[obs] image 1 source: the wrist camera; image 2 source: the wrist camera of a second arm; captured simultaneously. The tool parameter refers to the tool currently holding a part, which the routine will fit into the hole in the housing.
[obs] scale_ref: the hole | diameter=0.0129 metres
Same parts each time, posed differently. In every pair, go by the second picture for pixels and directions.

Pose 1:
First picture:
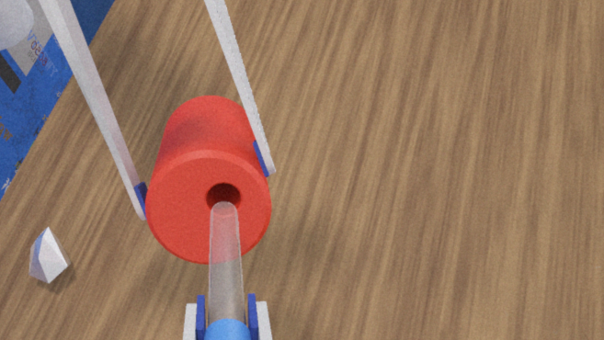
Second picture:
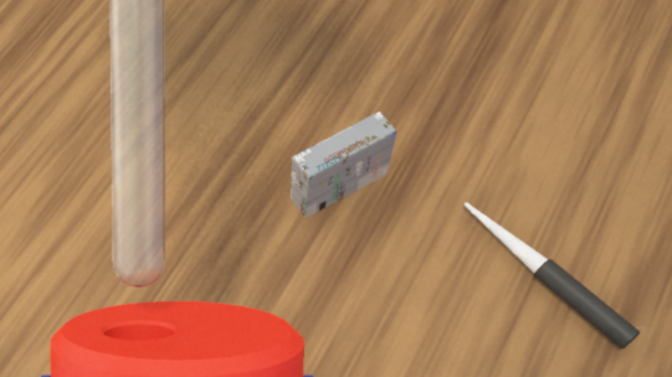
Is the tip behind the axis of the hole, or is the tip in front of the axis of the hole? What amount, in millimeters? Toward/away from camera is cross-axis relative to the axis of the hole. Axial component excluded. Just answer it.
0.0 mm

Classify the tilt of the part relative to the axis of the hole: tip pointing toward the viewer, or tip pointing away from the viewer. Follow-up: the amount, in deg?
0°
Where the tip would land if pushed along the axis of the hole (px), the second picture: [139, 329]

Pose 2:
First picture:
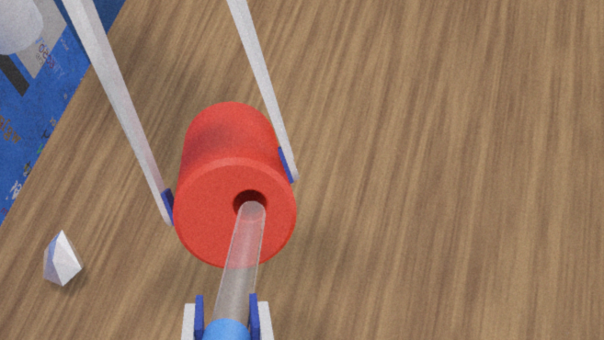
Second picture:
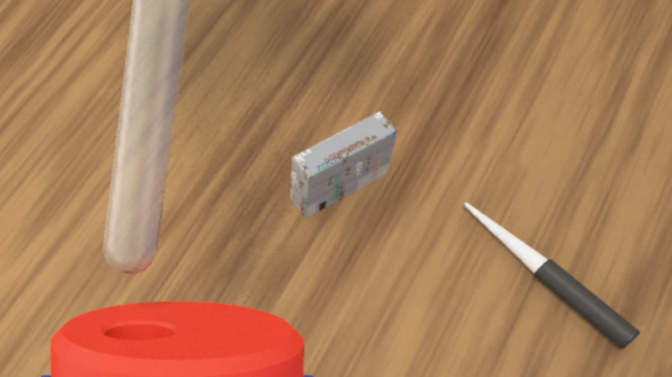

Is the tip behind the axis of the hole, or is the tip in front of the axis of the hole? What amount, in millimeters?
In front, 3.7 mm

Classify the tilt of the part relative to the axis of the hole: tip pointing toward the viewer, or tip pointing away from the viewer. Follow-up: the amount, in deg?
Away, 3°
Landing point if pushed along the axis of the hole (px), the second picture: [127, 335]

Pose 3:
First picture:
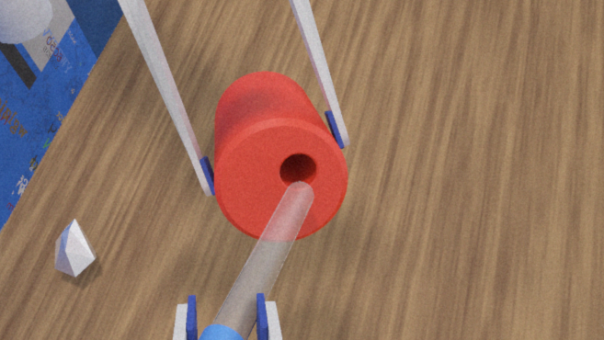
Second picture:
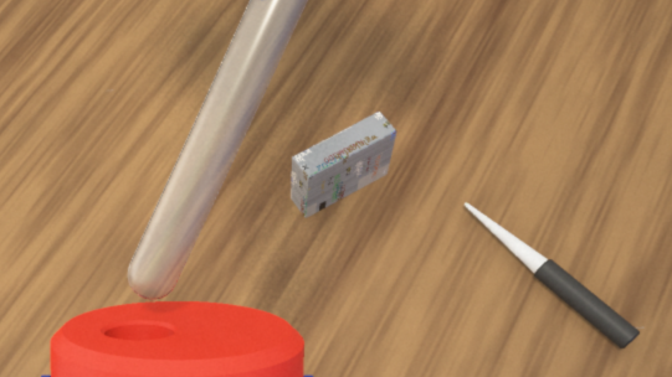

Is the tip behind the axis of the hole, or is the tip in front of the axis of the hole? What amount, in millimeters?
Behind, 4.1 mm

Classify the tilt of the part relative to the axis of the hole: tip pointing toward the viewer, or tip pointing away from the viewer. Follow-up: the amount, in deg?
0°
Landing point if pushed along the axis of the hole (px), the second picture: [142, 324]

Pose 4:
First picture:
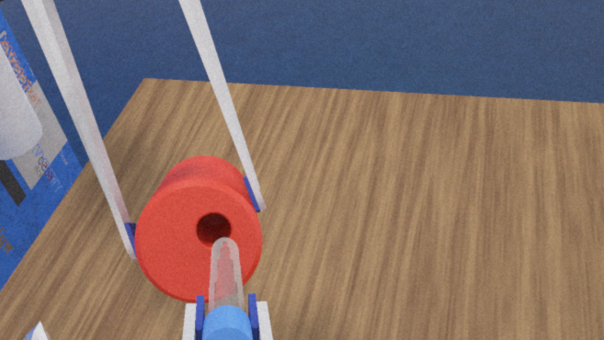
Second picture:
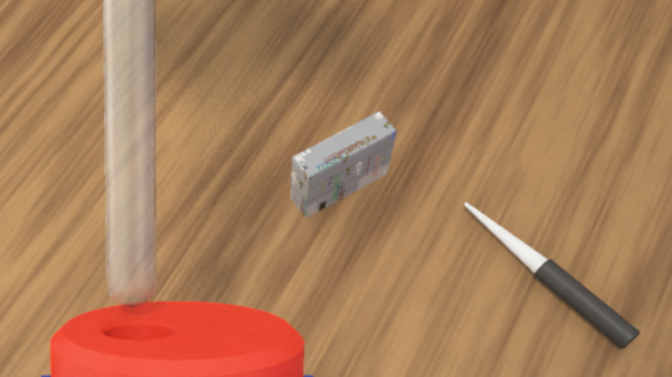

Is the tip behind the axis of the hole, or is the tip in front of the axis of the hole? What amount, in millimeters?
Behind, 6.7 mm

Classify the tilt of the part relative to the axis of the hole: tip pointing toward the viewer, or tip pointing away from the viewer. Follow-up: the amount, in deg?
0°
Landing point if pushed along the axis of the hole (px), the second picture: [131, 320]
